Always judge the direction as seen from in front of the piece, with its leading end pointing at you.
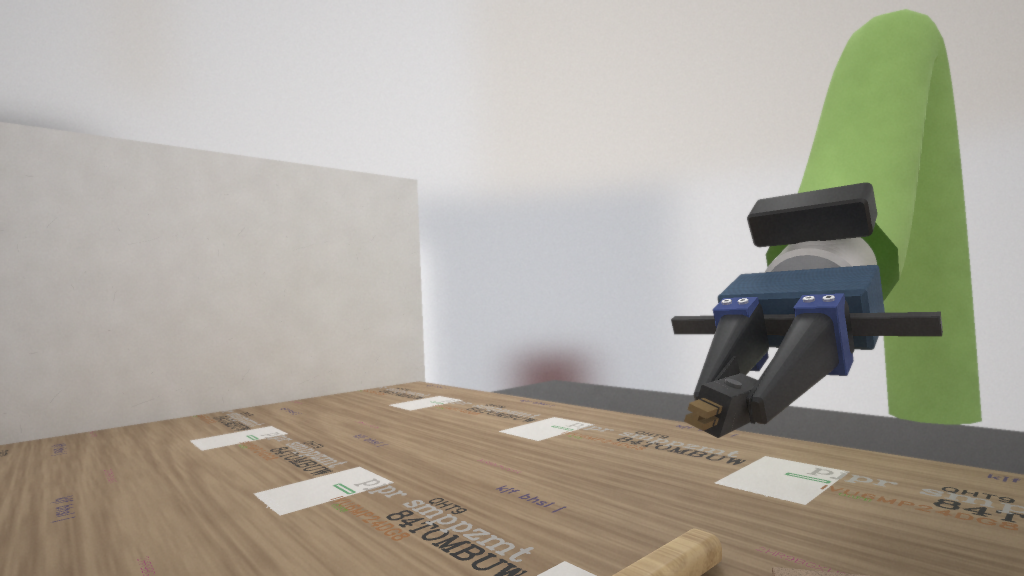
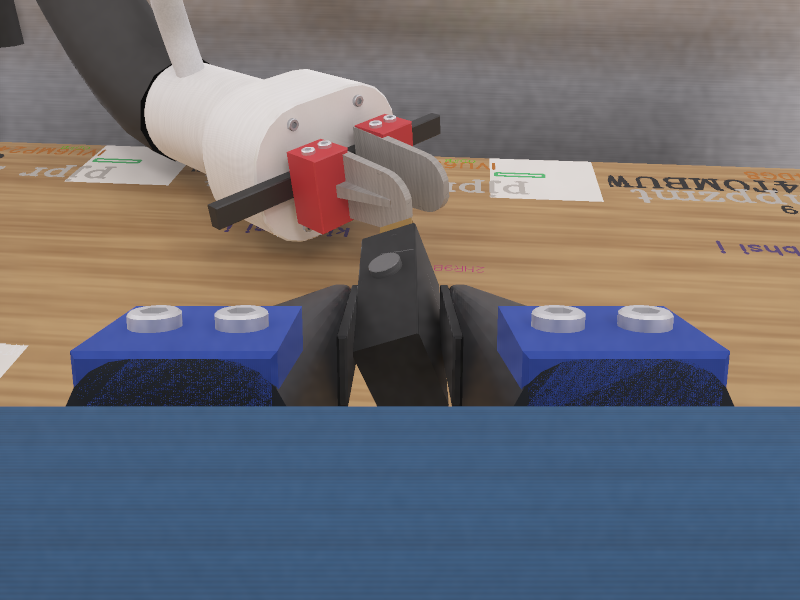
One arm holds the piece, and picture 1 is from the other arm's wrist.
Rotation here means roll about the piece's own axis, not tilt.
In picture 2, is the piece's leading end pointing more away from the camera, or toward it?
away
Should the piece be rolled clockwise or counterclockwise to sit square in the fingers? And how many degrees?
counterclockwise, 19.6°
